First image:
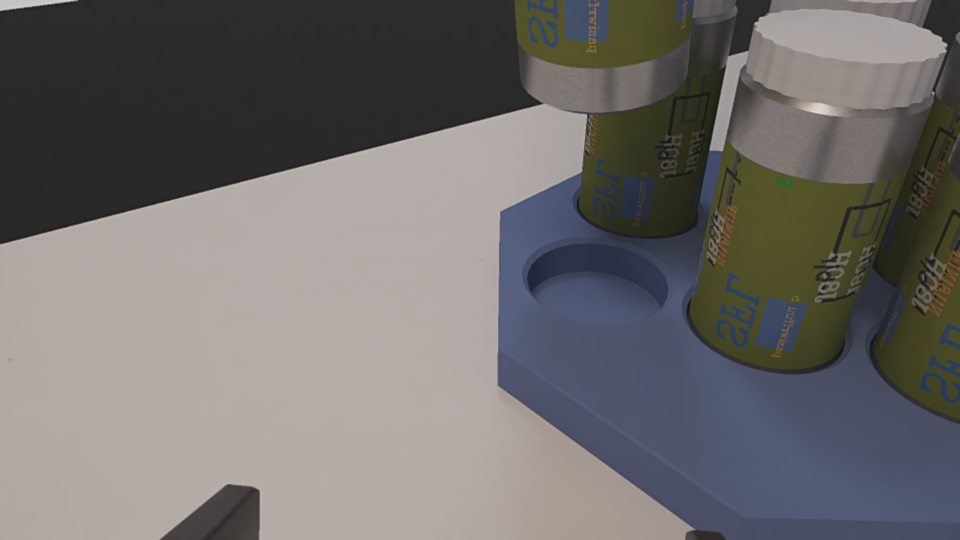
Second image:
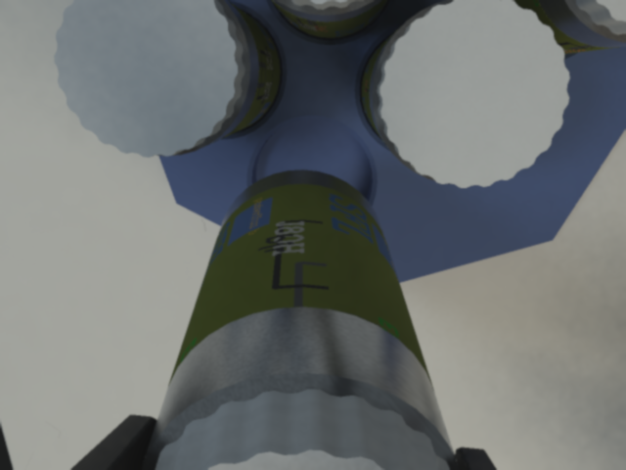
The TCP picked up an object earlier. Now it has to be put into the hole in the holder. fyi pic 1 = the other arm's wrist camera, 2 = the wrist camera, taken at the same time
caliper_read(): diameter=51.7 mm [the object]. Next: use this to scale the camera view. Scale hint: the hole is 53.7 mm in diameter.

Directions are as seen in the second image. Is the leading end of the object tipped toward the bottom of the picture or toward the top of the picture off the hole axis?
Up
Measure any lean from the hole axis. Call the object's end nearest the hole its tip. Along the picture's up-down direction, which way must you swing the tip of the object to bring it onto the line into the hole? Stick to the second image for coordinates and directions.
Downward
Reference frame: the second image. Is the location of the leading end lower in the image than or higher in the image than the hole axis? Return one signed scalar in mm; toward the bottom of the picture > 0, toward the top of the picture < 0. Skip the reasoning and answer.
7.7
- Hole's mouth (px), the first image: (597, 277)
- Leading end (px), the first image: (602, 75)
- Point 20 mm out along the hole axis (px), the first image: (602, 232)
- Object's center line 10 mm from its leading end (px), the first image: (602, 45)
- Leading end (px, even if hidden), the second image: (301, 246)
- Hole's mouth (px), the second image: (311, 181)
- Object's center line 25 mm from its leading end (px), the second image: (301, 283)
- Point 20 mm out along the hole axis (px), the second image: (309, 189)
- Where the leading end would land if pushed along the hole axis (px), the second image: (312, 199)
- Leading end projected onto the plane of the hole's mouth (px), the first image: (581, 282)
